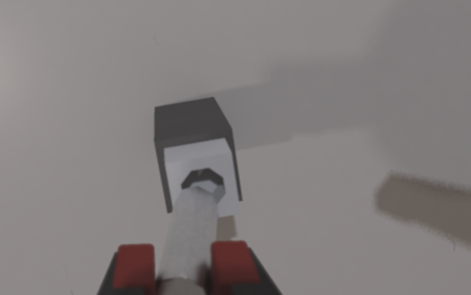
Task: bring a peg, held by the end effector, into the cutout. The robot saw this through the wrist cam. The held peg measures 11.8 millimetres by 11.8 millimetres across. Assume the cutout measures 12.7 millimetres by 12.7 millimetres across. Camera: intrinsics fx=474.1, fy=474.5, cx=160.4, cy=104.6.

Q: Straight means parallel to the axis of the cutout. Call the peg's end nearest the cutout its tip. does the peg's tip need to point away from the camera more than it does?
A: yes
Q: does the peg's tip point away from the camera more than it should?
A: no
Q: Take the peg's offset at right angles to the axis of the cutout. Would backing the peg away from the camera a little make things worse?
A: Yes
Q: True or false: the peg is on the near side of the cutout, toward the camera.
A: False
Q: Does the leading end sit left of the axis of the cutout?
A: yes
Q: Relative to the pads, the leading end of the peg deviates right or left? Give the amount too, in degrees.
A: right, 9 deg
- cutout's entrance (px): (203, 189)
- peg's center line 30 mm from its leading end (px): (185, 272)
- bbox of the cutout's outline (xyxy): [181, 168, 225, 209]
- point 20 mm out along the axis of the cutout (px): (210, 219)
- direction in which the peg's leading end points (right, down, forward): [0.15, -0.33, 0.93]
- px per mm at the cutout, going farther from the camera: 3.1
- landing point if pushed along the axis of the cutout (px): (195, 200)
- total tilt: 11 deg
